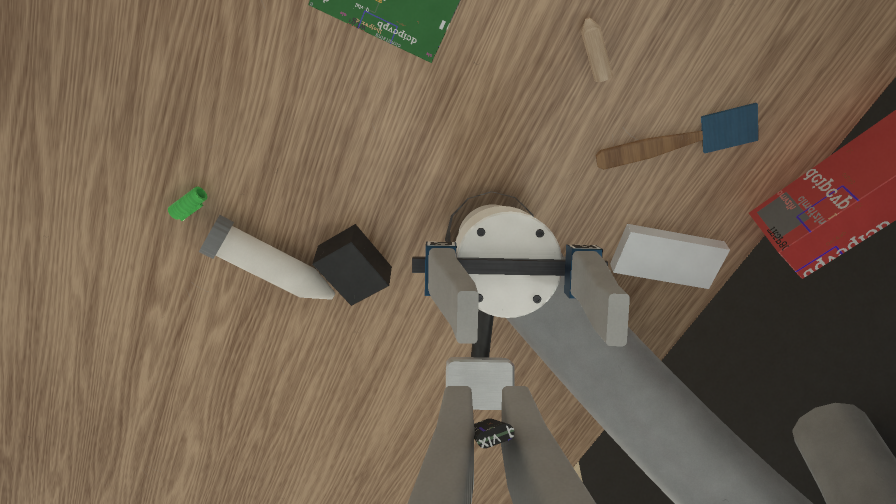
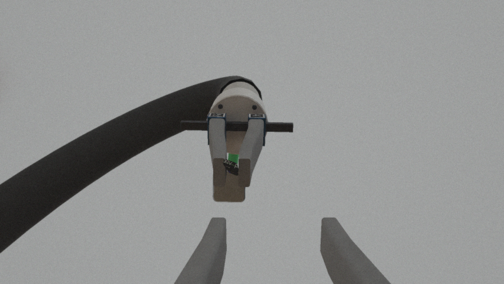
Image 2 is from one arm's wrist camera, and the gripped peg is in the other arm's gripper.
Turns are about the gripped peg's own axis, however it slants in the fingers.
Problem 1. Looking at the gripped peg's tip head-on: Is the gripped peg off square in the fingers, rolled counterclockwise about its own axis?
No

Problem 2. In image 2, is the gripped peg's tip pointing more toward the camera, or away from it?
Toward
